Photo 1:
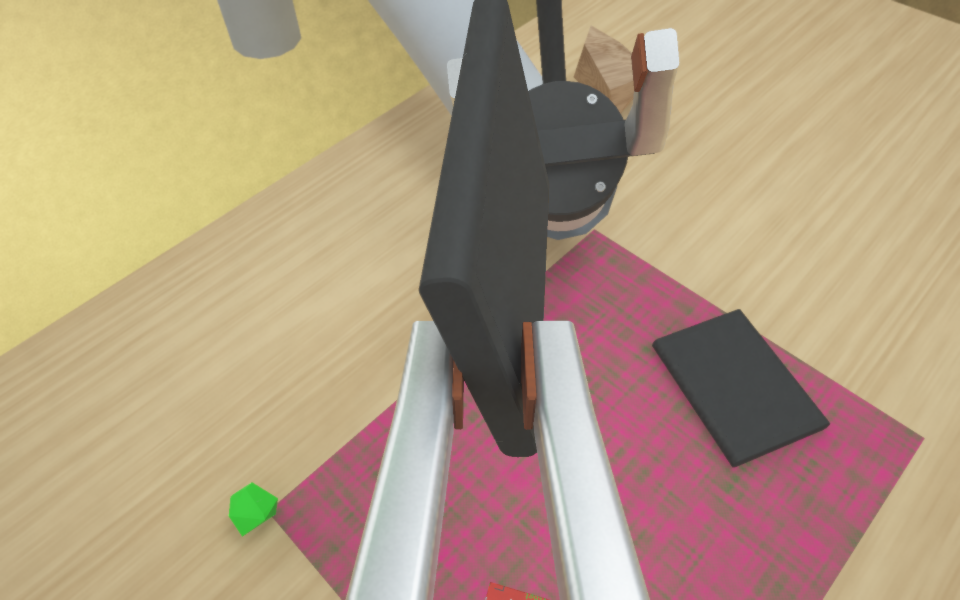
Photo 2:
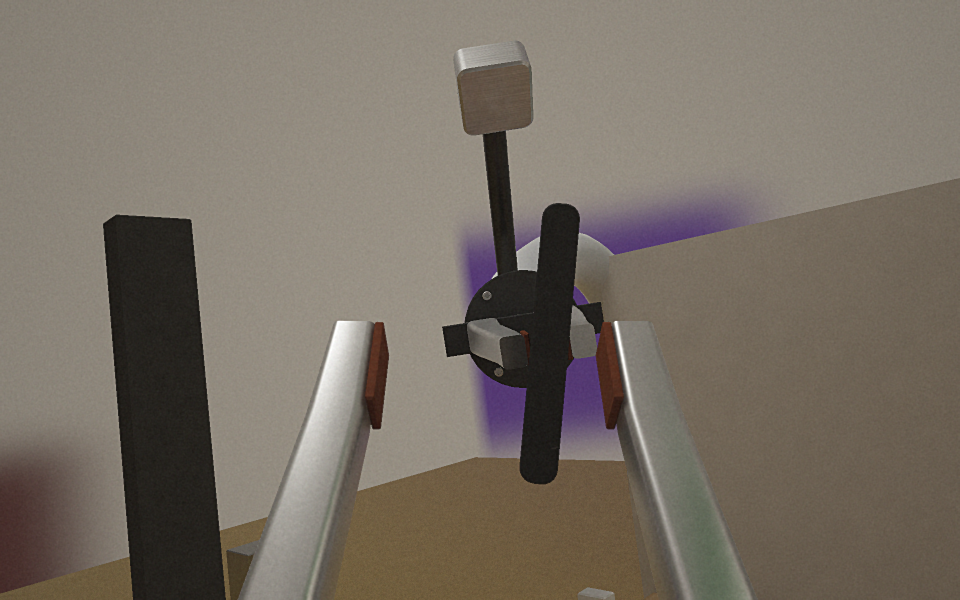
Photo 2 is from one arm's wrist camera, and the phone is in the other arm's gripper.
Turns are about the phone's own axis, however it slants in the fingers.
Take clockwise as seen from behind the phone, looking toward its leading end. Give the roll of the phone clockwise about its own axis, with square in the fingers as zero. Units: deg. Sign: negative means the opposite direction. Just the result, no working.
-14
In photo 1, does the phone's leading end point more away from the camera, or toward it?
away
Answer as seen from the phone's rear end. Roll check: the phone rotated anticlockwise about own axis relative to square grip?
yes
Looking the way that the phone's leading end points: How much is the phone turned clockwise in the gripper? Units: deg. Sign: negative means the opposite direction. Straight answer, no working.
-14
